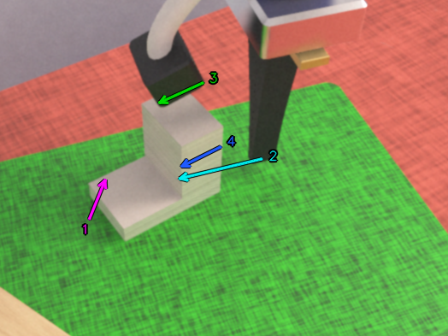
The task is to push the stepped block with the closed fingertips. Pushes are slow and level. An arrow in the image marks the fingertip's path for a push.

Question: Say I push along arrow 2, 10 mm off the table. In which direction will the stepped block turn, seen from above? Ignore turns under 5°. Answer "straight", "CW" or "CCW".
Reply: CW
